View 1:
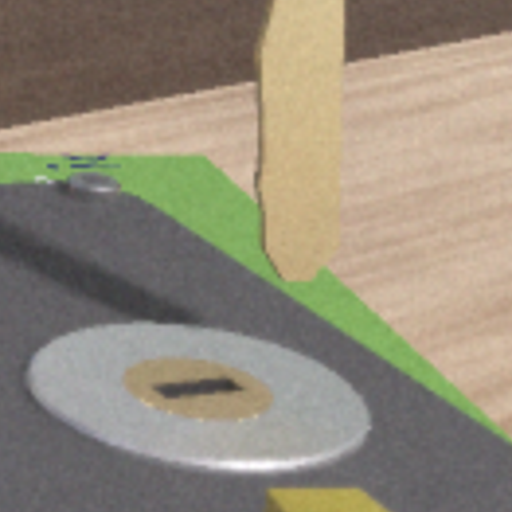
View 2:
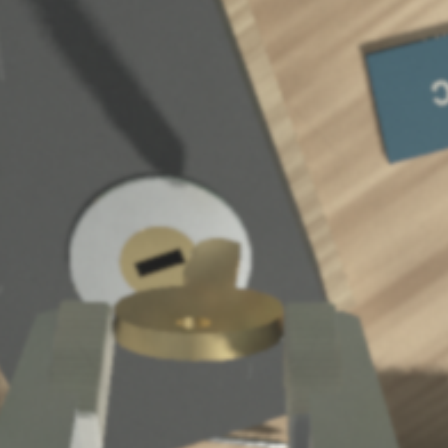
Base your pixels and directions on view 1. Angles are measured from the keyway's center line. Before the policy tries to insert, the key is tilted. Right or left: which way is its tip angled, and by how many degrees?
Right, 8.5 degrees

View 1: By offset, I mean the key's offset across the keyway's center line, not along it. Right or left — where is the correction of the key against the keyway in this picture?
Left

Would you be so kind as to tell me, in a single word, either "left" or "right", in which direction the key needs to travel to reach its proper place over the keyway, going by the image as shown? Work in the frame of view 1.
left

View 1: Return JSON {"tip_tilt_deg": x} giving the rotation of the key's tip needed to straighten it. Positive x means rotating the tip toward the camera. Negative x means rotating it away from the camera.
{"tip_tilt_deg": -9.5}

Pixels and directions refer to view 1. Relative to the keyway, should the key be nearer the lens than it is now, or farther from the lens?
Nearer

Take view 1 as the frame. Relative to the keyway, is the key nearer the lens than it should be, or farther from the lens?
Farther
